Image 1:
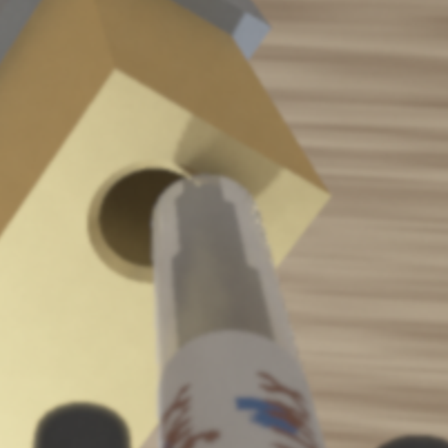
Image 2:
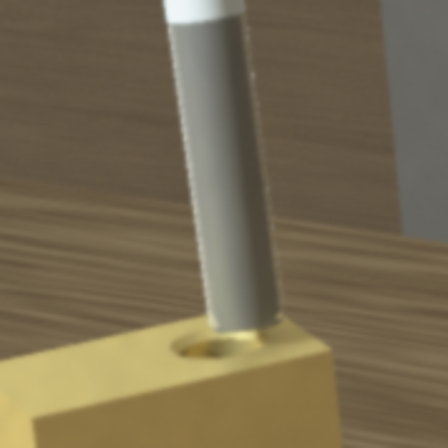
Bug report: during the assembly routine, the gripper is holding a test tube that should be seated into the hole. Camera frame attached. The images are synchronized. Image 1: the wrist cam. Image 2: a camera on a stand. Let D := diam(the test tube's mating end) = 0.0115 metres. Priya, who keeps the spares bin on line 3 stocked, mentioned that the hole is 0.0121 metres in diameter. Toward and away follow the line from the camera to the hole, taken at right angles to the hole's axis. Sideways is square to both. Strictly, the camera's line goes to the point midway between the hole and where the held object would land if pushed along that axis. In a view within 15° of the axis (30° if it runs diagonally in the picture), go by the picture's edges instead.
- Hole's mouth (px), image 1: (154, 222)
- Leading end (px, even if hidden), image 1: (206, 222)
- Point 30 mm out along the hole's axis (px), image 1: (191, 347)
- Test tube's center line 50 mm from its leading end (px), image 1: (235, 417)
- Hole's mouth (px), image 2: (218, 342)
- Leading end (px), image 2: (248, 325)
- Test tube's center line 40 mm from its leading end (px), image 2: (212, 61)
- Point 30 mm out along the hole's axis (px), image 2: (196, 151)
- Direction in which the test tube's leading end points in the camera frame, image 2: [0.13, 0.96, 0.24]
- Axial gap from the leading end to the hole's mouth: 3 mm
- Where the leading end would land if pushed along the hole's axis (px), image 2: (250, 343)
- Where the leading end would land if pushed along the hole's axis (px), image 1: (202, 212)
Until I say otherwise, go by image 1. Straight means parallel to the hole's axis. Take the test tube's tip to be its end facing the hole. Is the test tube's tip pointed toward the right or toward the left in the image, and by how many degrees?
Toward the right, 4°
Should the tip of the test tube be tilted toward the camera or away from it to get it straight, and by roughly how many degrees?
Toward the camera, 7°
